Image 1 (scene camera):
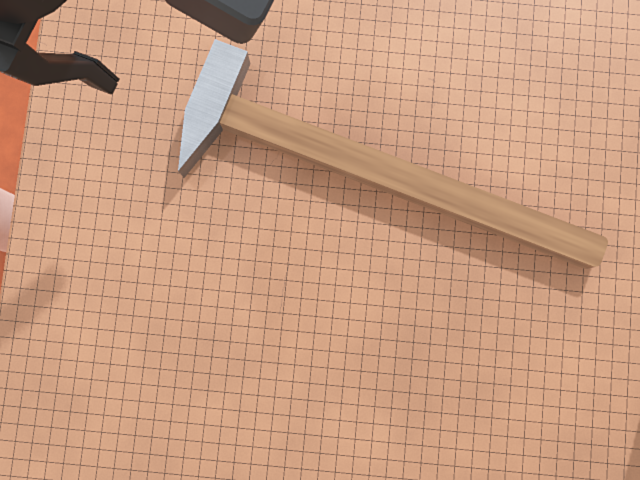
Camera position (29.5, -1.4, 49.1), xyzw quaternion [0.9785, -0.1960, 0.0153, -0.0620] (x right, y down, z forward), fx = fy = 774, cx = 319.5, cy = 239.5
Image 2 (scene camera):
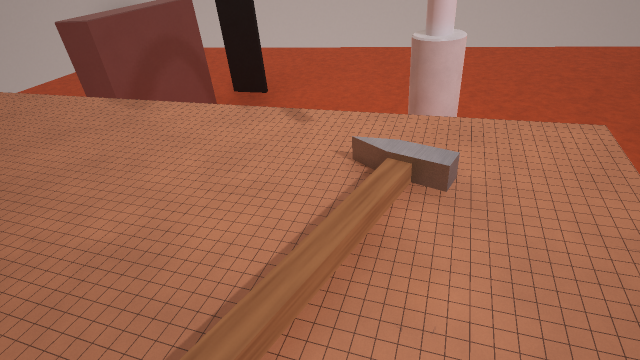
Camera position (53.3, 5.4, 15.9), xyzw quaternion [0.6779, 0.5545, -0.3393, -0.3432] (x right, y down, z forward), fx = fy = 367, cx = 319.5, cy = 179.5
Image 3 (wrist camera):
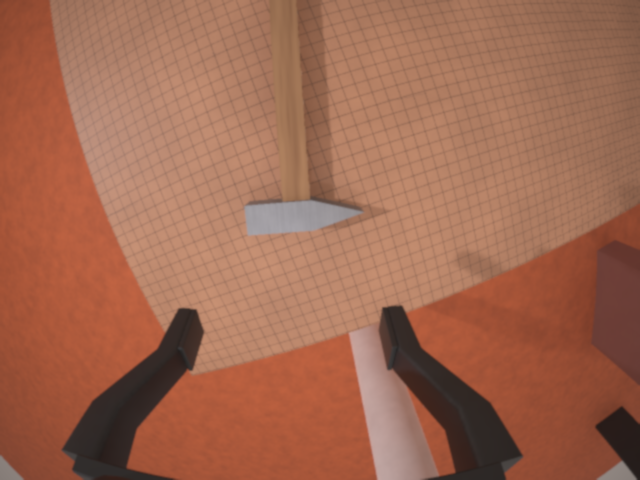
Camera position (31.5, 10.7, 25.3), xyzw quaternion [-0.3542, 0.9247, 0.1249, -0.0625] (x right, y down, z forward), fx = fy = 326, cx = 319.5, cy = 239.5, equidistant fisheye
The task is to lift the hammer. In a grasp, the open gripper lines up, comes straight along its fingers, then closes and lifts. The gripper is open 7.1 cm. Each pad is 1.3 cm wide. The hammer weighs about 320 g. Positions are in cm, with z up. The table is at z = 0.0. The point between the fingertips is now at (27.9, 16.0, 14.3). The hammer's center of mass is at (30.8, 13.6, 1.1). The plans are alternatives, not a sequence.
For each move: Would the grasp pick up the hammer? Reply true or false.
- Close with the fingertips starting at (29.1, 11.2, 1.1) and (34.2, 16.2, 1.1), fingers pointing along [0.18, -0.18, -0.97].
true
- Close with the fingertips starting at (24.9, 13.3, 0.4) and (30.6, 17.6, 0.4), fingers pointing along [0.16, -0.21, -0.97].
false
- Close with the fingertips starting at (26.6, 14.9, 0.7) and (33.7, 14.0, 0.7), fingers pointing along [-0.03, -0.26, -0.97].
true
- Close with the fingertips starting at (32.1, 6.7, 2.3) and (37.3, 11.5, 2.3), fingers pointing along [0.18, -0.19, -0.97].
false
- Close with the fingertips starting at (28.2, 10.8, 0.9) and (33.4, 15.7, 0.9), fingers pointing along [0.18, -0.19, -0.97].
true
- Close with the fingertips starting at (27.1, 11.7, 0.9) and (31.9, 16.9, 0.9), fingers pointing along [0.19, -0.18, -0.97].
false
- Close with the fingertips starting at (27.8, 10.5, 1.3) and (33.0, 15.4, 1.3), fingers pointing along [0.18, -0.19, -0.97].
true
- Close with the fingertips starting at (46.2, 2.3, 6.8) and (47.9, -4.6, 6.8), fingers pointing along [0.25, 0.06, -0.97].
false
